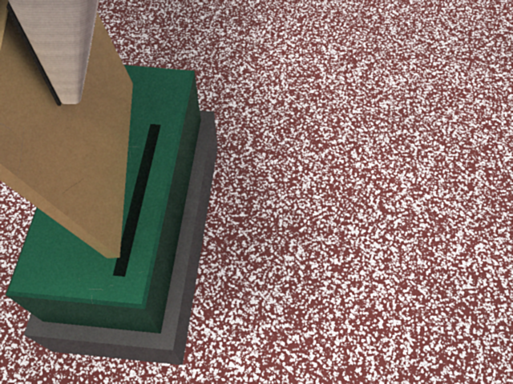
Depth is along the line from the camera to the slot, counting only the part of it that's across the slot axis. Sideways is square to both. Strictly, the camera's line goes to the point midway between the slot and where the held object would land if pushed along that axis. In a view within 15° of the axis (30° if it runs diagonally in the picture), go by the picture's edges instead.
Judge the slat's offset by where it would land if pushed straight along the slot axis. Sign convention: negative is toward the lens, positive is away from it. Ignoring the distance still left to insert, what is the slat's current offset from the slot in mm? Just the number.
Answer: 1
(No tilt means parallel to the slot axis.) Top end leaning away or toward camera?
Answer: toward
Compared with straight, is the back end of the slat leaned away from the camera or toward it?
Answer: Toward the camera
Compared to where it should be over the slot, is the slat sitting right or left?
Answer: left
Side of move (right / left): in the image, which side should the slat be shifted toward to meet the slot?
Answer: Right
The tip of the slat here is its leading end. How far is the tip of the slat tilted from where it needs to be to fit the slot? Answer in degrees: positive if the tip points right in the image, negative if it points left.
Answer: +7°
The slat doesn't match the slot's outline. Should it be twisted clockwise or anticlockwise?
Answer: clockwise
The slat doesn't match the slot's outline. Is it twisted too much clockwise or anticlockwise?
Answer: anticlockwise
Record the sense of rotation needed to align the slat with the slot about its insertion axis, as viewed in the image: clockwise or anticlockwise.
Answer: clockwise
